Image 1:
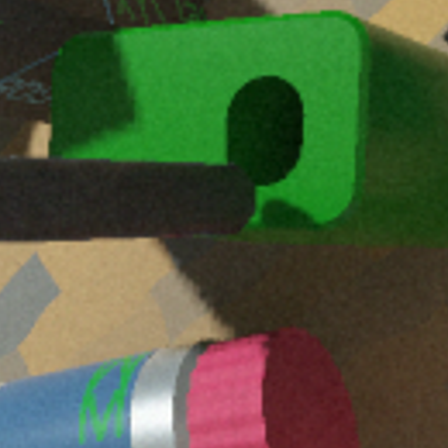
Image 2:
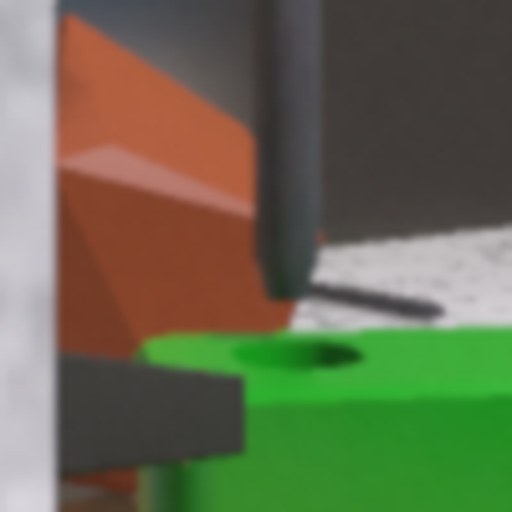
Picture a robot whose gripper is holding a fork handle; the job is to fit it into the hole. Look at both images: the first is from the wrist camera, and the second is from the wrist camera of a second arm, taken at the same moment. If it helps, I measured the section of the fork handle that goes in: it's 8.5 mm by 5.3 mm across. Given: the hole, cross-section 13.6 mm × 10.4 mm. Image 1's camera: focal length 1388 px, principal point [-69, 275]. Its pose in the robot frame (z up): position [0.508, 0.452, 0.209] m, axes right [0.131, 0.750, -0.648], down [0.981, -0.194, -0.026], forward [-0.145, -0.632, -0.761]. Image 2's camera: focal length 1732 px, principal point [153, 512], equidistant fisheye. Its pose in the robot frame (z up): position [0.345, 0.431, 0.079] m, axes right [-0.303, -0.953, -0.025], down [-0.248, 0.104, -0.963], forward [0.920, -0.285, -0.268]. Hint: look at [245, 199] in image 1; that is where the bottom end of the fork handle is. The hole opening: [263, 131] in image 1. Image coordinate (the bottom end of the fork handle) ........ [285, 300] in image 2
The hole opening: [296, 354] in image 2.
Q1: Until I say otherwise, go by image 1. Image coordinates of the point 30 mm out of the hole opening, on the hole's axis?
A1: [131, 101]

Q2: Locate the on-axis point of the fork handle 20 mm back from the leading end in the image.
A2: [154, 199]

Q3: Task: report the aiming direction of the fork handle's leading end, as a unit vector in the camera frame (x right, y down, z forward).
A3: [0.67, -0.04, 0.74]

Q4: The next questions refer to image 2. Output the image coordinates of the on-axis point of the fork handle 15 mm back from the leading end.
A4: [286, 123]

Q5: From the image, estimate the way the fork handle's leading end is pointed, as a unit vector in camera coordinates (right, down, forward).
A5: [0.00, 0.98, 0.20]

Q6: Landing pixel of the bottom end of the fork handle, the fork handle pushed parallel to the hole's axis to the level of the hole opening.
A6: [286, 336]

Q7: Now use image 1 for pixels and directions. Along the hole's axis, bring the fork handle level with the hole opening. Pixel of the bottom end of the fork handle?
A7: [257, 201]

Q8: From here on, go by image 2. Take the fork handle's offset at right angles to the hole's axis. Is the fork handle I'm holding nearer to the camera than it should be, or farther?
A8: It's farther than it should be.

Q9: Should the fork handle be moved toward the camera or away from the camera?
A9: toward the camera

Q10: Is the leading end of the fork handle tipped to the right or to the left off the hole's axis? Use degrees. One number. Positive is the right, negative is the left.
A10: -1

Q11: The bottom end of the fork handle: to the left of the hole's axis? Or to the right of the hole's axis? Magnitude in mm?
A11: 1 mm left

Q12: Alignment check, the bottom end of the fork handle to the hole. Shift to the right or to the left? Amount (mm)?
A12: 1 mm right
